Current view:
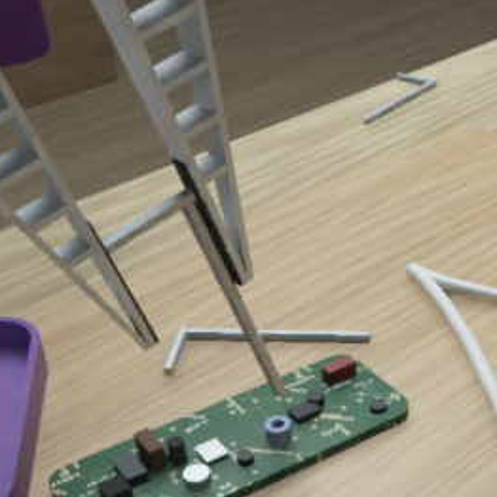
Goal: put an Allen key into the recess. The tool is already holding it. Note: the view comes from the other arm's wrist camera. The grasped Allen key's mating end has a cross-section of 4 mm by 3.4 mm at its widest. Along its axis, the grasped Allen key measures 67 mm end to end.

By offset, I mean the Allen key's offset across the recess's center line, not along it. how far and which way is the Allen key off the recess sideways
1.9 mm right
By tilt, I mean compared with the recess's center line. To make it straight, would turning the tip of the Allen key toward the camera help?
Yes
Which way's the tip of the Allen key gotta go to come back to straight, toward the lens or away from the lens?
Toward
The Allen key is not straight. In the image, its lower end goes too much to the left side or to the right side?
right
